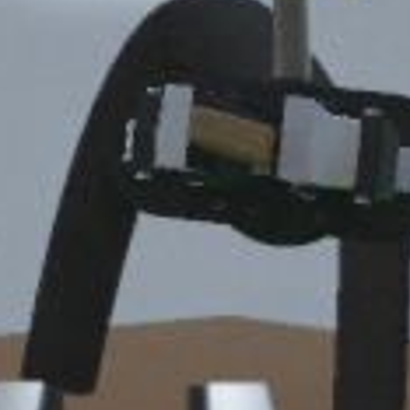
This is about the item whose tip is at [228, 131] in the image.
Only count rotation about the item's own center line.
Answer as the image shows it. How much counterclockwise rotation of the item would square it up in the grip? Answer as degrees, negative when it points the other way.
10

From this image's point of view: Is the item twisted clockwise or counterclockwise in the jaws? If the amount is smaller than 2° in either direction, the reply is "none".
clockwise

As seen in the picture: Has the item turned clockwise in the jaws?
yes

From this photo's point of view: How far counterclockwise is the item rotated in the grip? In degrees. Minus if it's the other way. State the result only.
-10
